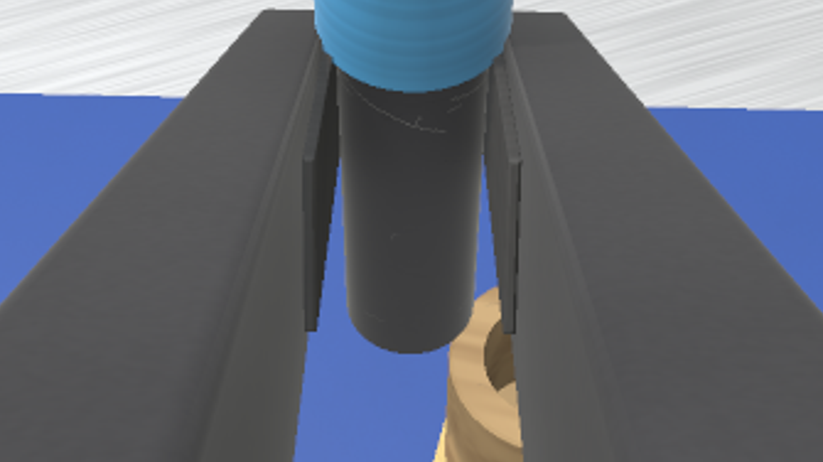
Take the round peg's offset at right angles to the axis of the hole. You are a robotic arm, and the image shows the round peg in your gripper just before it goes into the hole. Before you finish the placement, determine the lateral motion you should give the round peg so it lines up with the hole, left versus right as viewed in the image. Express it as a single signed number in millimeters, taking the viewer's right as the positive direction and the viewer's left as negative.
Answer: +17.0 mm

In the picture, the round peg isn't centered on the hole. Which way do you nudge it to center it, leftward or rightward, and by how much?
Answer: Rightward, 17.0 mm

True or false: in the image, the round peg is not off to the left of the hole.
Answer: False
